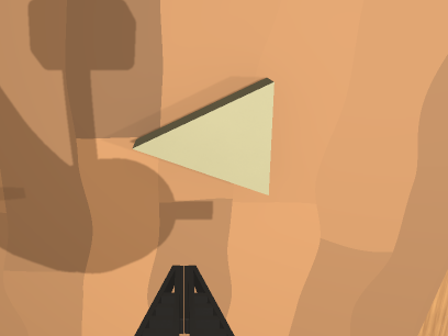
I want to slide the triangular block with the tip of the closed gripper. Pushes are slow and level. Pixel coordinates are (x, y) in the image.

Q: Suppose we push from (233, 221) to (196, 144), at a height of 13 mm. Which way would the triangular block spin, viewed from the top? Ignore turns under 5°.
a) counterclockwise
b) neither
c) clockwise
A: c
